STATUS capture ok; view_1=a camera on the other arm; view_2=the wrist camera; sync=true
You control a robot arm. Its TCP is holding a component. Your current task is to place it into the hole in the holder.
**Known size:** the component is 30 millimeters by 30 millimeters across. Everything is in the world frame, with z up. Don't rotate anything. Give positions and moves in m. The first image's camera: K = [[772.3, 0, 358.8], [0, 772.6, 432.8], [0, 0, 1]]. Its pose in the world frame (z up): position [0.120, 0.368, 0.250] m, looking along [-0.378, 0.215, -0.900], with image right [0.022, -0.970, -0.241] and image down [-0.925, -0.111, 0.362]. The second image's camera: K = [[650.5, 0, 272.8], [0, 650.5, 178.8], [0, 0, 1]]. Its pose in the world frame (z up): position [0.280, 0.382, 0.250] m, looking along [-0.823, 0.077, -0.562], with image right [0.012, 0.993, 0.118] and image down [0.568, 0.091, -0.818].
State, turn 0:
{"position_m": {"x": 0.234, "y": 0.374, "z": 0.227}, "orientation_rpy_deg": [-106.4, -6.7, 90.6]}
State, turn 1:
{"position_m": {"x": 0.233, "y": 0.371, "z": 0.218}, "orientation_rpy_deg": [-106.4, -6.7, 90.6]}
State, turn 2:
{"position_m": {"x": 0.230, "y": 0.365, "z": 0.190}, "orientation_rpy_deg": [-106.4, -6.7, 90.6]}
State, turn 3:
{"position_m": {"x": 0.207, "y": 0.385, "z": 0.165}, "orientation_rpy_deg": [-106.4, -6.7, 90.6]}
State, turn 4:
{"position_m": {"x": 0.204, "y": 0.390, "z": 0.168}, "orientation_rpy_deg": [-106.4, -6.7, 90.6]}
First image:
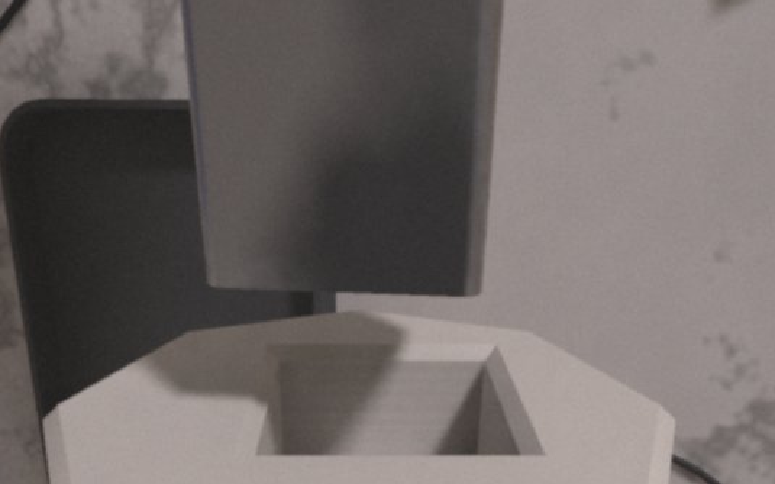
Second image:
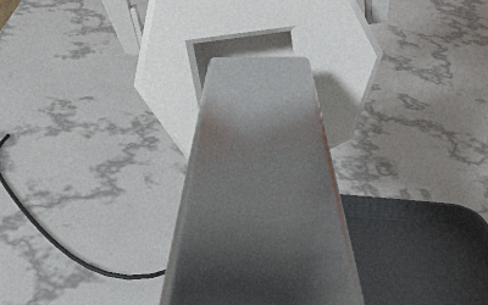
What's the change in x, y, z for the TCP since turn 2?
{"x": -0.026, "y": 0.025, "z": -0.022}

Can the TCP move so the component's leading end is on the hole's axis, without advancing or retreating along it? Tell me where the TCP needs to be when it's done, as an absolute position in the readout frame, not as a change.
{"x": 0.204, "y": 0.387, "z": 0.167}

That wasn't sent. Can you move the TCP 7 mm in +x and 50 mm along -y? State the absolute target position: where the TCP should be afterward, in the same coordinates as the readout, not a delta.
{"x": 0.211, "y": 0.340, "z": 0.168}
